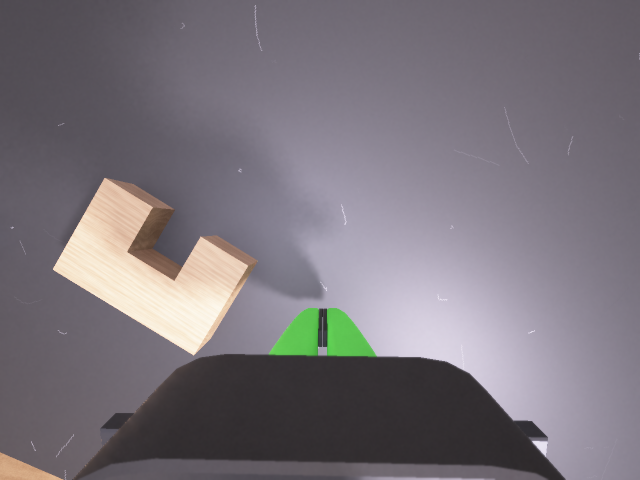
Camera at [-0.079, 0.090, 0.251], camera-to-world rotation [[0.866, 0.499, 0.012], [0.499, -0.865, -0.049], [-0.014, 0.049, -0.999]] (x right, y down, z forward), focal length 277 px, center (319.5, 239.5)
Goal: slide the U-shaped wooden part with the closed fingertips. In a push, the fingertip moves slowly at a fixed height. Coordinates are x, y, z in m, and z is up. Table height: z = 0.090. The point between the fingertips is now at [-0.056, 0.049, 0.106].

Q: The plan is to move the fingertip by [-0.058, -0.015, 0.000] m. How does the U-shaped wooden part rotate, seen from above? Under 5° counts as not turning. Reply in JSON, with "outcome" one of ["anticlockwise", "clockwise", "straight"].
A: {"outcome": "straight"}

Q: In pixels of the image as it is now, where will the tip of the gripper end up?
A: [214, 285]

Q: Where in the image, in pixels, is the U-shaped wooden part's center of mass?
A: [159, 269]

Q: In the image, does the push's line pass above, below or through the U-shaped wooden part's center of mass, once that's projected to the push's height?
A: Through it

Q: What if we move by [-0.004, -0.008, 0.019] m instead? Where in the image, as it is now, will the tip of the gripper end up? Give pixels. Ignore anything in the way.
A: [306, 338]

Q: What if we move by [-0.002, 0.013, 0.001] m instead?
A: [332, 292]

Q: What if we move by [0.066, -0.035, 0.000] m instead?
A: [397, 430]

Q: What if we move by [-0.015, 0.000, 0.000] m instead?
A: [298, 301]

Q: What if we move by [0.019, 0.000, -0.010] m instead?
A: [351, 325]

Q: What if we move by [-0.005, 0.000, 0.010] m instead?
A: [313, 315]
